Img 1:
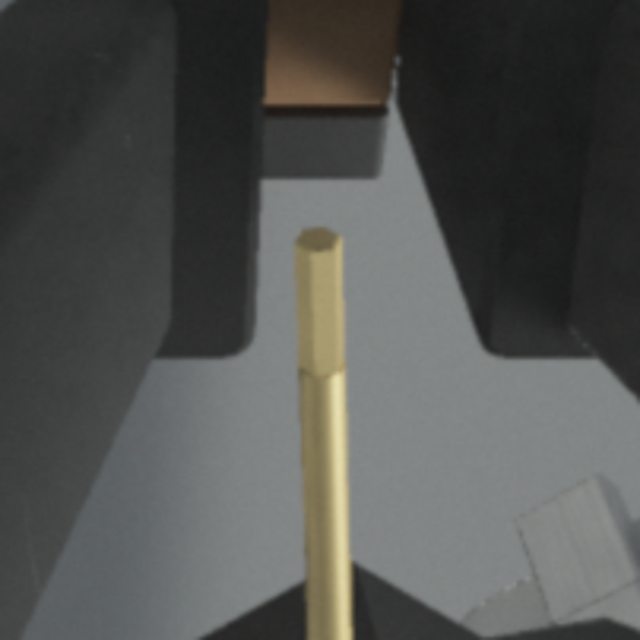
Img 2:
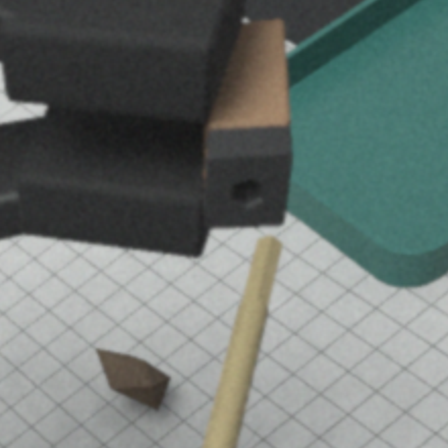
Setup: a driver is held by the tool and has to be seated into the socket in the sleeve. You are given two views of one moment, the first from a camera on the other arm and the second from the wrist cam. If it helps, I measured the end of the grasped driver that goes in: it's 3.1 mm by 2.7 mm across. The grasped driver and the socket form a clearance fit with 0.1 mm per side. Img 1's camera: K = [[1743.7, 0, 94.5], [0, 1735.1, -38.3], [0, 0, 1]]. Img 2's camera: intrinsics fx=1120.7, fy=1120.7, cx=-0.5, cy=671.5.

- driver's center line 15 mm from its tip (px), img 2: (244, 345)
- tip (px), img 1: (317, 237)
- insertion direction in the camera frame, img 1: [0.00, -0.81, -0.59]
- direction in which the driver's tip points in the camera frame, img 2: [0.27, -0.83, 0.48]

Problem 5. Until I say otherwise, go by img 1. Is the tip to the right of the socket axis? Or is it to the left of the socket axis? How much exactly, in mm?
2 mm right

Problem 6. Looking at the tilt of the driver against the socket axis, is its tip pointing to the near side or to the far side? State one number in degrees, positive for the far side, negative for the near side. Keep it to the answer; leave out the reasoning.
11

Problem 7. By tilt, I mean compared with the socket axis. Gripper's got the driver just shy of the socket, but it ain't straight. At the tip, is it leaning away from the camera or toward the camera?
Away

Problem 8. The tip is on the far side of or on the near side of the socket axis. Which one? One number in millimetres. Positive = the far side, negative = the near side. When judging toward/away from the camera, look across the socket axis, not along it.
2
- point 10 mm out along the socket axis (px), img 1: (281, 247)
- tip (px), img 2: (269, 245)

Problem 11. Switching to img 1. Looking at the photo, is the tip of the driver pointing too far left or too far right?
It's pointing too far left.
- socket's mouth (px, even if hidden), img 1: (292, 128)
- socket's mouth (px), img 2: (247, 193)
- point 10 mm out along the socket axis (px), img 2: (249, 259)
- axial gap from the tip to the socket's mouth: 11 mm
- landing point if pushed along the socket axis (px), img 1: (331, 108)
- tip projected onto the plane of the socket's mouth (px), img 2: (265, 173)
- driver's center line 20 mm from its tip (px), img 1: (324, 480)

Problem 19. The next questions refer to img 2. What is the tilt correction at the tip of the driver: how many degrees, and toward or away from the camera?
6° toward the camera

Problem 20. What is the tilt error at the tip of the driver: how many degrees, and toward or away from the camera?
6° away from the camera
